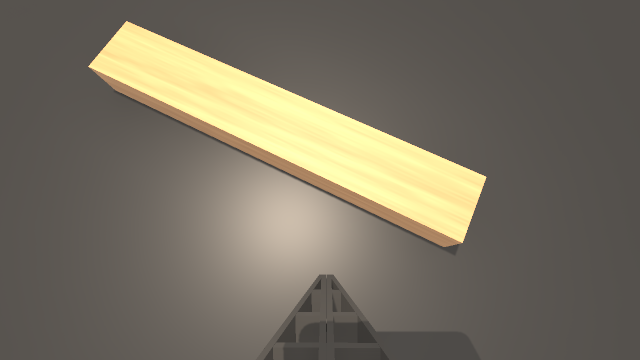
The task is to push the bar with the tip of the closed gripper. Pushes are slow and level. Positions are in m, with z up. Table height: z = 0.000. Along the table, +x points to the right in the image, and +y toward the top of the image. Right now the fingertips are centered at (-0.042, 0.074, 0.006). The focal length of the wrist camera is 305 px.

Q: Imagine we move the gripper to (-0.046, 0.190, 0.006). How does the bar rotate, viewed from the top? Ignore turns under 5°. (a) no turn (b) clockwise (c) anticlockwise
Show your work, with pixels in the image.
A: The push goes from (326, 282) to (319, 87).
In the image, it goes mostly up.
The center of mass is at (276, 127). Projected to the push's height, it's at (277, 131).
The push's line passes right of the center of mass.
Pushing up, right of the center of mass, turns it counterclockwise.
Answer: c

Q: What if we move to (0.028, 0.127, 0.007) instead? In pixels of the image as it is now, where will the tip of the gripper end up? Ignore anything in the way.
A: (452, 182)

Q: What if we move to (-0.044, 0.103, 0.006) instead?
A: (323, 226)

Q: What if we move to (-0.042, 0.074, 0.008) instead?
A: (326, 282)

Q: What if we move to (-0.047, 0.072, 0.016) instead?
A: (317, 288)
